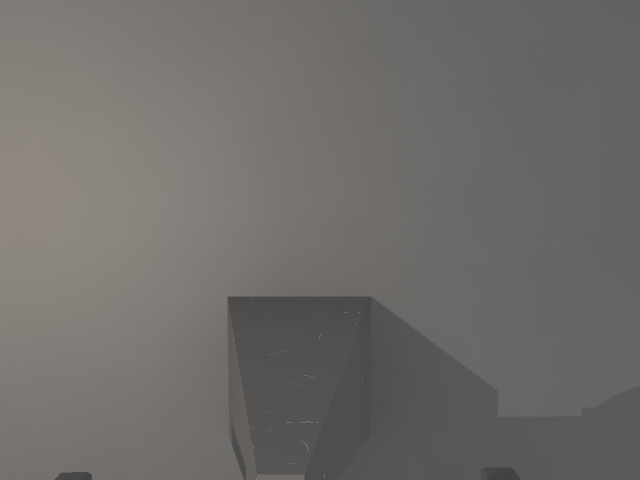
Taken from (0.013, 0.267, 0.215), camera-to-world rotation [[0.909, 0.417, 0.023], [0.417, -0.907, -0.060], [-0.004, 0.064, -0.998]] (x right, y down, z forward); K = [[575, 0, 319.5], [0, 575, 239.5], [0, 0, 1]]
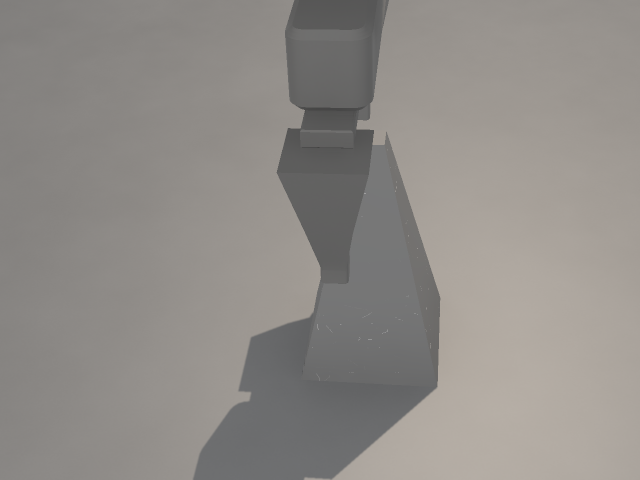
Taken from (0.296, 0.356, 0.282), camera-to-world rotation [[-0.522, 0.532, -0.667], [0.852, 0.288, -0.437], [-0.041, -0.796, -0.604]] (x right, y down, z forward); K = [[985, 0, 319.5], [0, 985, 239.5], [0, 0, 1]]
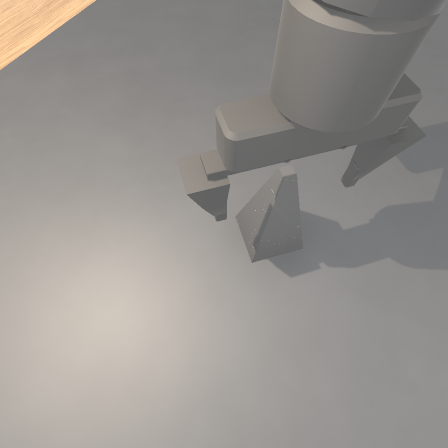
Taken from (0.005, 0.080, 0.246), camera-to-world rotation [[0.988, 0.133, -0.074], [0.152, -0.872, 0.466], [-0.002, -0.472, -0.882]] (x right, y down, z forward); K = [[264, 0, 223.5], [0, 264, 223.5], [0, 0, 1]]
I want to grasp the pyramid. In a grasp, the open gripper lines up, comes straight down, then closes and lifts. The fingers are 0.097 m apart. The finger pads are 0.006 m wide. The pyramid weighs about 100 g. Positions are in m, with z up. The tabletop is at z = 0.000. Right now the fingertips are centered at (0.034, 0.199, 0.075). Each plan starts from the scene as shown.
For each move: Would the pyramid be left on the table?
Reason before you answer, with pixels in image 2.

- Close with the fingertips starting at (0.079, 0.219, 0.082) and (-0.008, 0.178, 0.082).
Open fingertips: (333, 252) and (356, 106)
Their height above the table: 0.082 m
Way in: clear.
The fingers overlap it by 0.008 m from their tips.
Width at the pads: 0.015 m
Once gripped, the pads press on it about 15° from head-on.
Weight: about 100 g
Center of mass: (373, 282), 0.007 m horizontally from the middle of where it's gripped
The pads can hold that.
Answer: No

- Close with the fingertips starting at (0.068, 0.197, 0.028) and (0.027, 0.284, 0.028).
Open fingertips: (301, 331) and (562, 342)
Their height above the table: 0.028 m
Way in: clear.
Between the pads: nothing. They close 0.006 m to the side of it.
Answer: Yes

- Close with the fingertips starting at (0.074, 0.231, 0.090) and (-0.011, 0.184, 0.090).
Open fingertips: (370, 236) and (372, 91)
Their height above the table: 0.090 m
Way in: clear.
The fingers overlap it by 0.007 m from their tips.
Width at the pads: 0.013 m
Once gripped, the pads press on it about 15° from head-on.
Weight: about 100 g
Center of mass: (373, 282), 0.000 m horizontally from the middle of where it's gripped
The pads can hold that.
Answer: No

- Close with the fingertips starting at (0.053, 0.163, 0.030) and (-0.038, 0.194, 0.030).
Open fingertips: (250, 279) and (421, 187)
Their height above the table: 0.030 m
Way in: clear.
Between the pads: nothing. They close 0.004 m to the side of it.
Answer: Yes

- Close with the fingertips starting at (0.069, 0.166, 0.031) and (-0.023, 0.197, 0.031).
Open fingertips: (235, 302) and (413, 204)
Their height above the table: 0.031 m
Way in: clear.
The fingers overlap it by 0.014 m from their tips.
They meet a corner or a slope.
That's too steep for friction to hold.
Answer: Yes
